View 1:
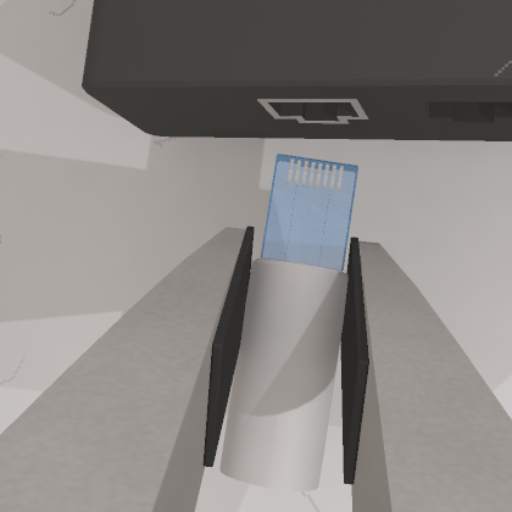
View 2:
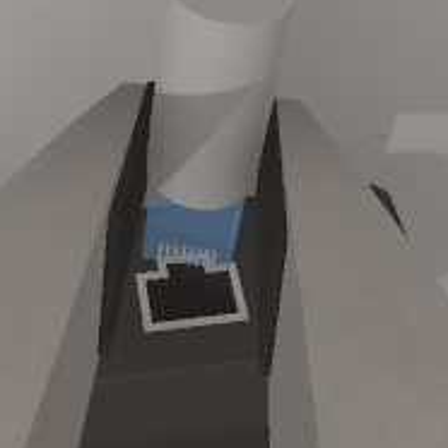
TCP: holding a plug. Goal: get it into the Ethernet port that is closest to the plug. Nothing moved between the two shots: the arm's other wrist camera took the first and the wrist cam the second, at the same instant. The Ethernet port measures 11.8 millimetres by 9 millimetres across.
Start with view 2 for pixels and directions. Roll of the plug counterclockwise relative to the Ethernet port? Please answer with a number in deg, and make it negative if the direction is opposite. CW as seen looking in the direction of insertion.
-15
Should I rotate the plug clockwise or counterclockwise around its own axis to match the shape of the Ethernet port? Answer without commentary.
counterclockwise
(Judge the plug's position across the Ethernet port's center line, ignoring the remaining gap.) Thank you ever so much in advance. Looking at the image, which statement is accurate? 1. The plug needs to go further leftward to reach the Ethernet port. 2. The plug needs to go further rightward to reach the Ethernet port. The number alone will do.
2
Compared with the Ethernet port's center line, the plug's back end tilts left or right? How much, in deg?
right, 4°
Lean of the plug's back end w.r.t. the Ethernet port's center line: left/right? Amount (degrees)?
right, 4°
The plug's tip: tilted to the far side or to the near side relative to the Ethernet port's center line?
near side
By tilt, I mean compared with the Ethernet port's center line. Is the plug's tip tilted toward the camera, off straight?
Yes.
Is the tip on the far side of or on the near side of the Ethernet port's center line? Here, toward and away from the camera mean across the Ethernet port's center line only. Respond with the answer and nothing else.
far side
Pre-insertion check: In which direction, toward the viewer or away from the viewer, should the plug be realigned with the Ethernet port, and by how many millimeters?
Toward the viewer, 3.4 mm
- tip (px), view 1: (317, 163)
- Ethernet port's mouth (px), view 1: (313, 109)
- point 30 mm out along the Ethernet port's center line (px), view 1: (295, 322)
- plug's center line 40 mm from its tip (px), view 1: (273, 445)
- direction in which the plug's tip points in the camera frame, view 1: [0.16, -0.98, 0.13]
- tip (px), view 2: (187, 245)
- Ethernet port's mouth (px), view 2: (191, 296)
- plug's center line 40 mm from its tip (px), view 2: (227, 16)
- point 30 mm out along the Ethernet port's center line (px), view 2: (201, 155)
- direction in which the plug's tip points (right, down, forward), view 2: [-0.09, 0.77, 0.63]
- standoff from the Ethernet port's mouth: 7.0 mm
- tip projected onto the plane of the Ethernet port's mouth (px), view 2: (185, 274)
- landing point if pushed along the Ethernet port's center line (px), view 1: (321, 116)
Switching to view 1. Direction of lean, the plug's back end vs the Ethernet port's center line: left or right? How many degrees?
left, 4°
